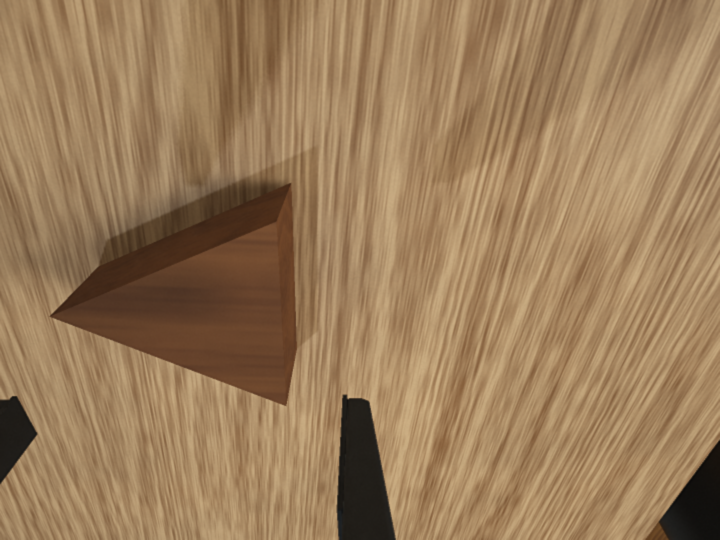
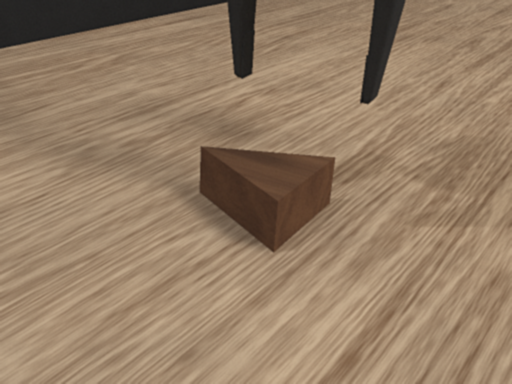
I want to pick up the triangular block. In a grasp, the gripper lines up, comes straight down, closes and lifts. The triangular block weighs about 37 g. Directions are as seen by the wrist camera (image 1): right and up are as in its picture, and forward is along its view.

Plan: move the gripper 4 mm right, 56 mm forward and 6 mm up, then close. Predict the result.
A finger hits the triangular block on the way in.

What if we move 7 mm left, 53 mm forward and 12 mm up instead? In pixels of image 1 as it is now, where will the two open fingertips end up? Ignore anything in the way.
(126, 324) and (325, 323)

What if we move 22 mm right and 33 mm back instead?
(15, 496) and (508, 495)

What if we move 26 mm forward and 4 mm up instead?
(102, 368) and (347, 366)

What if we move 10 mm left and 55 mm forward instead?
(120, 360) and (318, 359)

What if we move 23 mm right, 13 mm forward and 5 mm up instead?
(172, 374) and (448, 373)

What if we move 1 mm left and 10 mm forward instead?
(57, 400) and (341, 399)

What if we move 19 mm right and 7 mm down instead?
(123, 451) and (439, 450)
